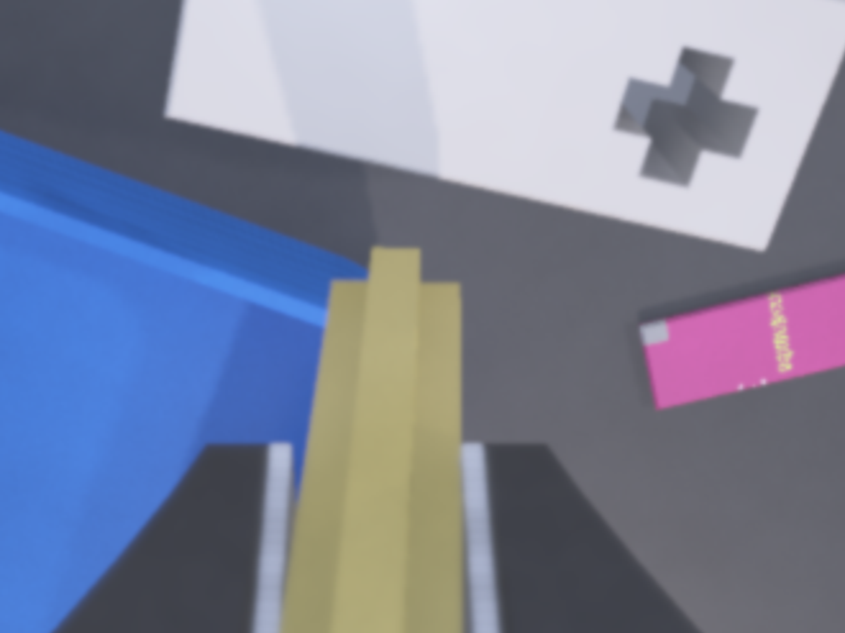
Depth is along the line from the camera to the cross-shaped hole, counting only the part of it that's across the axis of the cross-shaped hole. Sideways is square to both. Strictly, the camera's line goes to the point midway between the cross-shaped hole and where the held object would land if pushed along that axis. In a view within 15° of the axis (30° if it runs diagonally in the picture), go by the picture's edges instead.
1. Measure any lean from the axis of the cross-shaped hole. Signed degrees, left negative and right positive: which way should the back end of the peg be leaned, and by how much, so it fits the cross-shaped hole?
+8°
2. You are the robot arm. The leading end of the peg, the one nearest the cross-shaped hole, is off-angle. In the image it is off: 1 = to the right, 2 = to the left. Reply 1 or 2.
1
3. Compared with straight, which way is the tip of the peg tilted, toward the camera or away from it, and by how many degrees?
Toward the camera, 10°
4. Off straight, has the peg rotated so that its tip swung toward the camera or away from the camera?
Toward the camera
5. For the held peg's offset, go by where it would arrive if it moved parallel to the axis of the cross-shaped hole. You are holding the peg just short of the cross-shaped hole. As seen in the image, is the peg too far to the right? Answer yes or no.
No
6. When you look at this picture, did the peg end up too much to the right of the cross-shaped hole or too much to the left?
left
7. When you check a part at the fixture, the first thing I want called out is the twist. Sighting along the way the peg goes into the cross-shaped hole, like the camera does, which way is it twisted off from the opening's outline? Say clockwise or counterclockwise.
counterclockwise
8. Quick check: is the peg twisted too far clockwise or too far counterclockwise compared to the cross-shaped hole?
counterclockwise
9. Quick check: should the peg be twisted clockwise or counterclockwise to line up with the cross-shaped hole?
clockwise
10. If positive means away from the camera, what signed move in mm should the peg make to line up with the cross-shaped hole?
-5 mm
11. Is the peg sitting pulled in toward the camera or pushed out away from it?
Pushed out away from the camera, 5 mm.
